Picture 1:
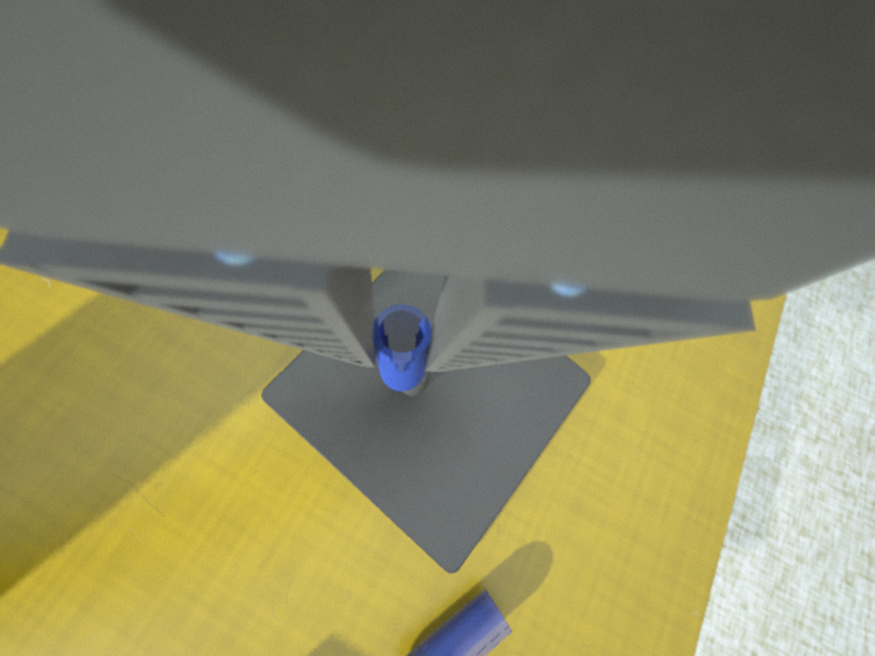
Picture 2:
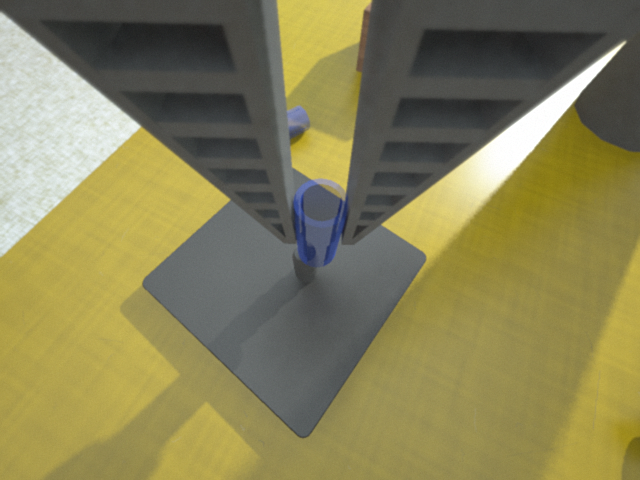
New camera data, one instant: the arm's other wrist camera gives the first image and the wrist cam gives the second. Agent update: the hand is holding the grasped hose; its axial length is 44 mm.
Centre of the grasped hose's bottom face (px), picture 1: [402, 369]
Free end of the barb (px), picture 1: [415, 371]
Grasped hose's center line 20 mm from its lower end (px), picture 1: [402, 354]
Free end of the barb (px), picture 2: [305, 251]
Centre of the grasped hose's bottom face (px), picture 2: [316, 249]
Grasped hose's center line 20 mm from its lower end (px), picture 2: [318, 232]
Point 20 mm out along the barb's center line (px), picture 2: [303, 232]
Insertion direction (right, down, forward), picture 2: [-0.01, 0.44, 0.90]
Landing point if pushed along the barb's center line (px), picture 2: [316, 251]
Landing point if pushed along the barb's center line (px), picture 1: [402, 371]

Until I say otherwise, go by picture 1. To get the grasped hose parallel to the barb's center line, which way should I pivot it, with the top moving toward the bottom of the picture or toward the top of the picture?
Down

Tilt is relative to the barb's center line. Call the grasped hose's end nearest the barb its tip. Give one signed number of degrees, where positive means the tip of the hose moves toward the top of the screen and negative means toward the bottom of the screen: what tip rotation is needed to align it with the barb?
4

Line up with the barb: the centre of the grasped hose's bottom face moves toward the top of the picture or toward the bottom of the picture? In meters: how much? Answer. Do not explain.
0.000 m

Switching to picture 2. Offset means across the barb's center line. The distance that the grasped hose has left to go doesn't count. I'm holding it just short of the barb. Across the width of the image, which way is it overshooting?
To the right.

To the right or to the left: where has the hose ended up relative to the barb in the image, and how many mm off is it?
To the right, 5 mm
